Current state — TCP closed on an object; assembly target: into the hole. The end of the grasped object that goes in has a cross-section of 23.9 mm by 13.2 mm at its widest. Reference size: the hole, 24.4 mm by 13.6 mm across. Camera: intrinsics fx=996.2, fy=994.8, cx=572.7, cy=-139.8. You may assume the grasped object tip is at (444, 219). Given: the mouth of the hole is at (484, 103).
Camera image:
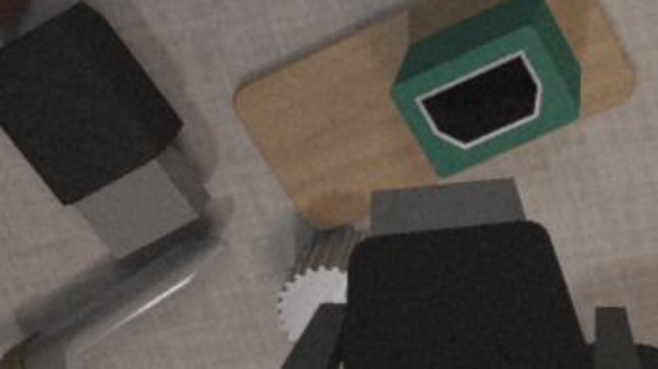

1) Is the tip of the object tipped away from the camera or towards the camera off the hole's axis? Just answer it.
away
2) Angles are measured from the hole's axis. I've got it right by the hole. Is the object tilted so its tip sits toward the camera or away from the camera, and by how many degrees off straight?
Tip away from the camera, 9°
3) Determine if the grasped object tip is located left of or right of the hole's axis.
left
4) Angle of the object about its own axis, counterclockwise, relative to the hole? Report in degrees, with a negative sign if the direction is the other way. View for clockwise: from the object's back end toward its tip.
-27
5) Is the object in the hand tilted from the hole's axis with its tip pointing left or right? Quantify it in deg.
10 degrees left
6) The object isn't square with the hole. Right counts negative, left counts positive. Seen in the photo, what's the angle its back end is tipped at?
-10°
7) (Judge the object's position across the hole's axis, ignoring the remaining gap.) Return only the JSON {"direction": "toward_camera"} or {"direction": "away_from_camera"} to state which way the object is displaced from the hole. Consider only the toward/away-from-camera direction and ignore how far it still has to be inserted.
{"direction": "toward_camera"}
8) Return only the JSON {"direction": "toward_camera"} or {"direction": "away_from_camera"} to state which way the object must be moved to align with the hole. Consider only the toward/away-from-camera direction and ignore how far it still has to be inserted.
{"direction": "away_from_camera"}
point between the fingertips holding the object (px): (472, 318)
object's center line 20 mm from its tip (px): (453, 284)
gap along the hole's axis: 47.1 mm
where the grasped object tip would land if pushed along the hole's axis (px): (476, 89)
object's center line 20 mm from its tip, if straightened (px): (424, 299)
